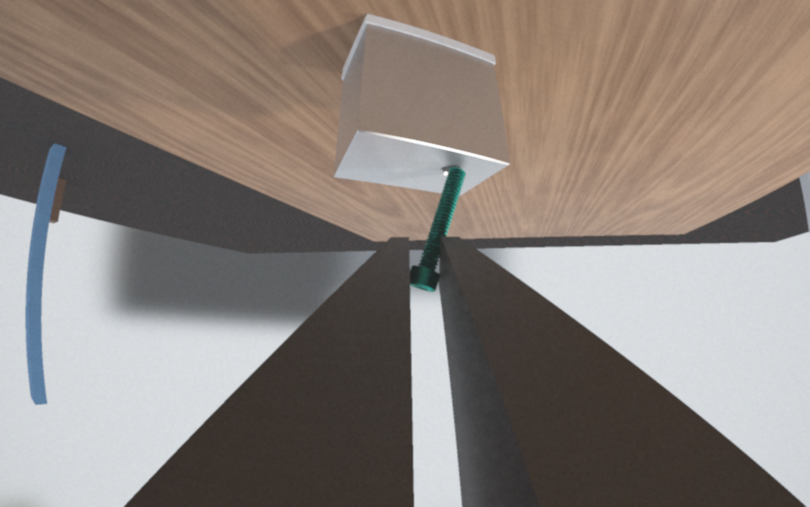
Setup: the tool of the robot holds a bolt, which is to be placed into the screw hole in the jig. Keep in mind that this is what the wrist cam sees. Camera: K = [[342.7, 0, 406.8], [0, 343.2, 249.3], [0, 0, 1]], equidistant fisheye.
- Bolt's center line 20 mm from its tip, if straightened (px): [460, 228]
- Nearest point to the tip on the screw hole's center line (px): [450, 173]
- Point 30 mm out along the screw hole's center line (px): [454, 257]
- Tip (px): [457, 171]
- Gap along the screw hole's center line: 1.0 mm
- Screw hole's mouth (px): [450, 170]
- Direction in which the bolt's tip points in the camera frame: [0.31, -0.93, 0.20]
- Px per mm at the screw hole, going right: 2.9
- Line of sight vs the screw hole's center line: 65°
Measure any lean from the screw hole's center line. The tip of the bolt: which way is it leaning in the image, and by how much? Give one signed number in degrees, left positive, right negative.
-18°
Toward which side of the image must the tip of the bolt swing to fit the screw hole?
Left
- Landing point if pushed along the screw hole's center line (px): [457, 168]
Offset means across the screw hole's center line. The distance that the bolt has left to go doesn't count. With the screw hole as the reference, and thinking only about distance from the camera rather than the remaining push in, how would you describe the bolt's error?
Closer to the camera than the target
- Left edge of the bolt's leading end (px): [449, 169]
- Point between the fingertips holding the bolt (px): [424, 260]
